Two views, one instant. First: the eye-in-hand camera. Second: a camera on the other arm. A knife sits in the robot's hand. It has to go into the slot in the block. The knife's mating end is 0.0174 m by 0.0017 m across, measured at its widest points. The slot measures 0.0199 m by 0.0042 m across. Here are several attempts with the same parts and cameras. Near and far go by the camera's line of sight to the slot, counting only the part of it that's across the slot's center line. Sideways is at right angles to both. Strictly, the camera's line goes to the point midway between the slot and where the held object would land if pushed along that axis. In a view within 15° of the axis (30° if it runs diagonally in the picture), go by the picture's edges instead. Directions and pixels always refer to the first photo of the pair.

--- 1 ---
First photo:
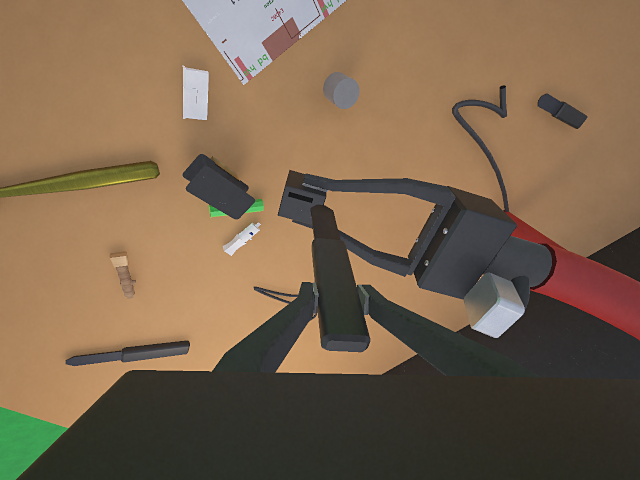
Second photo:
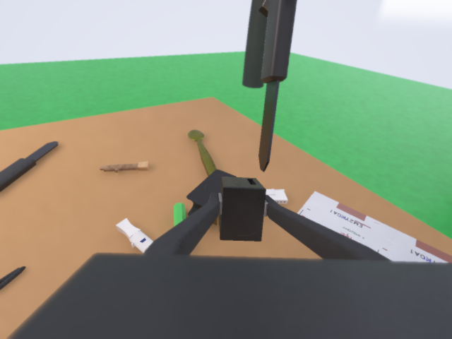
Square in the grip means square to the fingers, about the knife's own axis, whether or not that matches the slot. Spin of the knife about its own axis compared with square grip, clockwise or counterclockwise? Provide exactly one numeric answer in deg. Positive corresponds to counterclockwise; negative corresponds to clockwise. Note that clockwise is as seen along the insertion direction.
-5
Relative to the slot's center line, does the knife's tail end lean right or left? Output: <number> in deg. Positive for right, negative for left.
6
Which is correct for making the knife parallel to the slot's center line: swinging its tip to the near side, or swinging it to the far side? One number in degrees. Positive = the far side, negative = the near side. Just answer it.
1
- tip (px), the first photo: (321, 205)
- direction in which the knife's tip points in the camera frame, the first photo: [-0.08, -0.54, 0.84]

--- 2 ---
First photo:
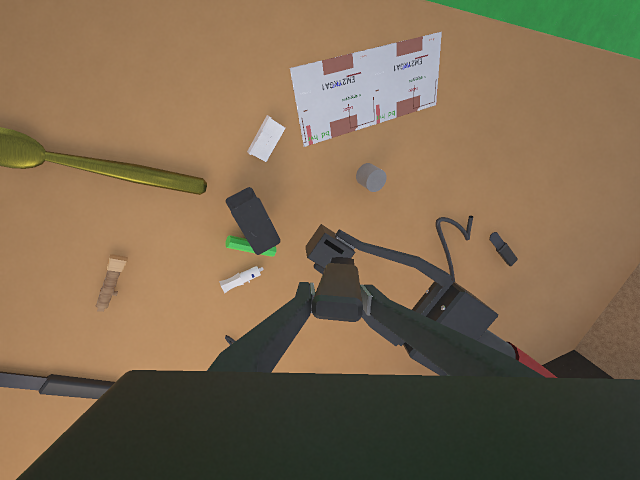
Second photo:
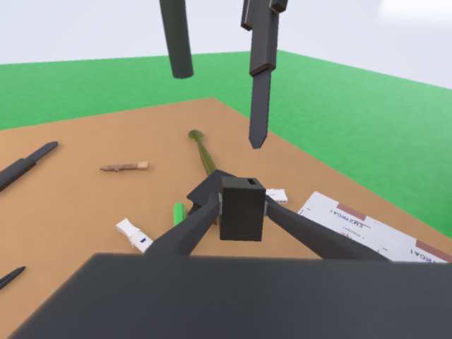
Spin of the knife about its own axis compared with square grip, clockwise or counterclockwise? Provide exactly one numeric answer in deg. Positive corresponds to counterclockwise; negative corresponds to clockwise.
0
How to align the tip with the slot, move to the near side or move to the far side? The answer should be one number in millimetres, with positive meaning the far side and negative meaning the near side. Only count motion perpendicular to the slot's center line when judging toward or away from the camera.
-3.8
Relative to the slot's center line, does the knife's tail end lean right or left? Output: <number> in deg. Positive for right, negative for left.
-5
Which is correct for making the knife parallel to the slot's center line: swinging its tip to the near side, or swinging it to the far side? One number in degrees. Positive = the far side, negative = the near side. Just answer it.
-13
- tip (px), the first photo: (343, 257)
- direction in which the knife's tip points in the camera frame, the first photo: [0.09, -0.11, 0.99]

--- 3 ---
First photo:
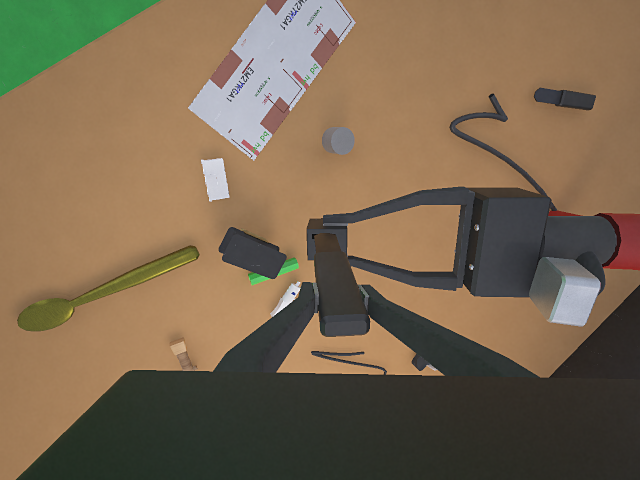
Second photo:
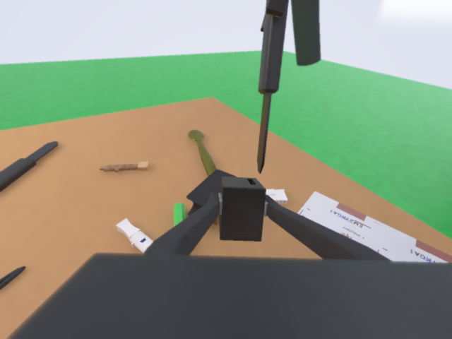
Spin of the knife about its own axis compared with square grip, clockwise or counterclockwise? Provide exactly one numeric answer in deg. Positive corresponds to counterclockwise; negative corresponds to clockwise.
5
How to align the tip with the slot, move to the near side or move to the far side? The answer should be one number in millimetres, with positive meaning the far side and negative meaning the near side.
5.0
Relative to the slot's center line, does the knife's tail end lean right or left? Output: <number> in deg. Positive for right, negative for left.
6
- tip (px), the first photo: (324, 233)
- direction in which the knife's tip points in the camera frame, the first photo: [-0.05, -0.31, 0.95]

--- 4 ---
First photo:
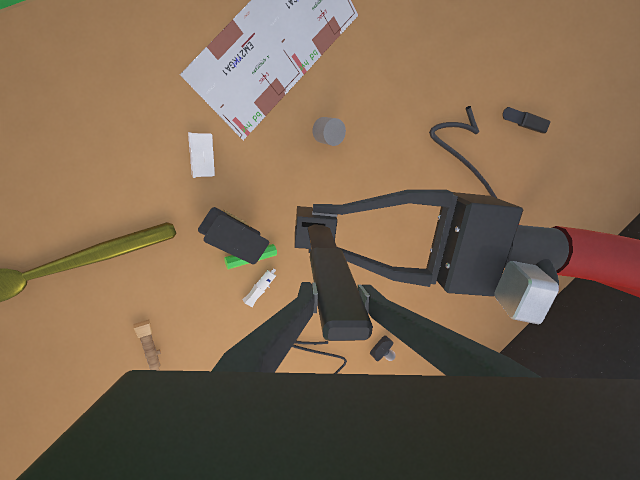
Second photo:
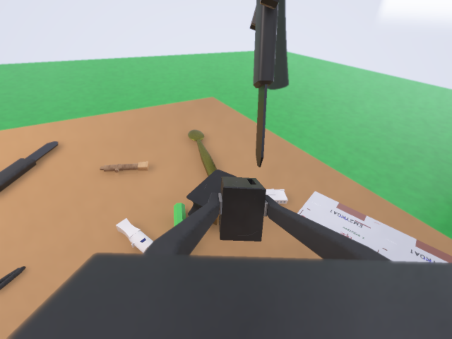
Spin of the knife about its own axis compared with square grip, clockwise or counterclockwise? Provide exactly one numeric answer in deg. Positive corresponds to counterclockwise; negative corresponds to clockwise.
0
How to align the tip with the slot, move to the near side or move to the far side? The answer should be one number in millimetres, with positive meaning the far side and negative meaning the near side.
3.1
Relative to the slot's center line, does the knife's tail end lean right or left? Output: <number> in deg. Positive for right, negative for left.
1
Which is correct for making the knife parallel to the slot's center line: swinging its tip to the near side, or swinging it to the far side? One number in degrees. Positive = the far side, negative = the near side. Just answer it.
3
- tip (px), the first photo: (317, 225)
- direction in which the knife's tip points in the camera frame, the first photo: [-0.10, -0.38, 0.92]
